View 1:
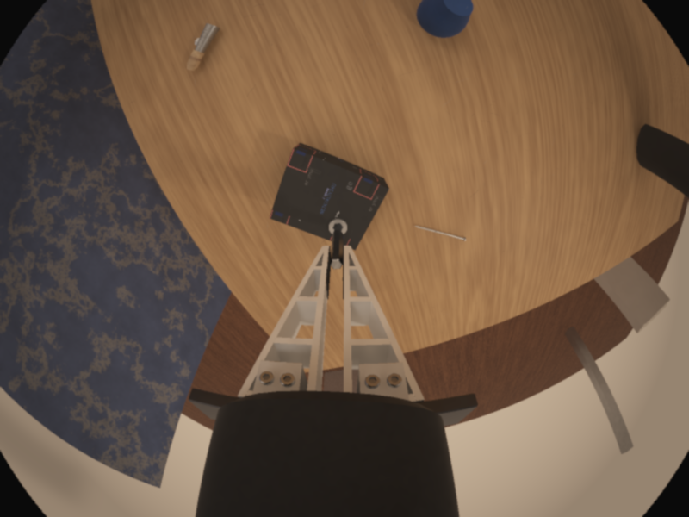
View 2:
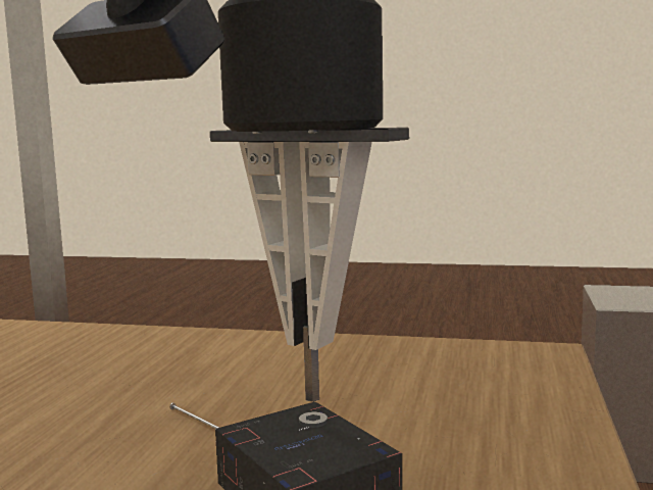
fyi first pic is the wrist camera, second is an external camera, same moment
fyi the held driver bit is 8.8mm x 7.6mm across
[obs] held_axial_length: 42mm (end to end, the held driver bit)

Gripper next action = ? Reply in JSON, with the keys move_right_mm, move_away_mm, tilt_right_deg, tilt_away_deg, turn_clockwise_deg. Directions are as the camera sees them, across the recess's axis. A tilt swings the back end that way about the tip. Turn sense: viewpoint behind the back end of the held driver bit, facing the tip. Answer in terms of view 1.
{"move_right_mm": 0.0, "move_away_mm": 0.0, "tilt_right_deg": 0, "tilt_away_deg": 0, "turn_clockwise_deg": 0}

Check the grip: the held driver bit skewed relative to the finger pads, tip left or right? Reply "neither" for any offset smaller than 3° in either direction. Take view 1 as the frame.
neither

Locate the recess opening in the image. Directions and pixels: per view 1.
(338, 227)

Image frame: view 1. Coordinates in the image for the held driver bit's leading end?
(337, 233)

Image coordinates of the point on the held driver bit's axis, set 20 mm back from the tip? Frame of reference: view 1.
(337, 247)

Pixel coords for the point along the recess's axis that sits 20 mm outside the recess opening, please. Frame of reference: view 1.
(337, 239)

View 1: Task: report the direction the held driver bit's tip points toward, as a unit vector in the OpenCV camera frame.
[0.00, -0.57, 0.82]

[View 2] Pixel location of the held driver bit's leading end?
(312, 399)

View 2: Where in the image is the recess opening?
(313, 417)

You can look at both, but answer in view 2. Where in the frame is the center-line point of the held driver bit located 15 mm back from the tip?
(311, 372)

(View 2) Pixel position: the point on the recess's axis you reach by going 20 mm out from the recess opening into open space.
(312, 382)

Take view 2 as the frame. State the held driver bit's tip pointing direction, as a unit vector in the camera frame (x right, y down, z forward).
[0.03, 0.98, 0.18]

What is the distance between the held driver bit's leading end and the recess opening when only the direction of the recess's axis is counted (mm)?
10.7

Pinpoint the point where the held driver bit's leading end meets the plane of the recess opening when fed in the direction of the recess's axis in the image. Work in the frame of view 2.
(313, 417)

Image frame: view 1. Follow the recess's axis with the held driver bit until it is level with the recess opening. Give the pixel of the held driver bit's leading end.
(338, 227)

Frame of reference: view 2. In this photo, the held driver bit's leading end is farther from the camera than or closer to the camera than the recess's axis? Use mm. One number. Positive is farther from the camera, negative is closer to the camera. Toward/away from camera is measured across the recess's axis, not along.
0.0
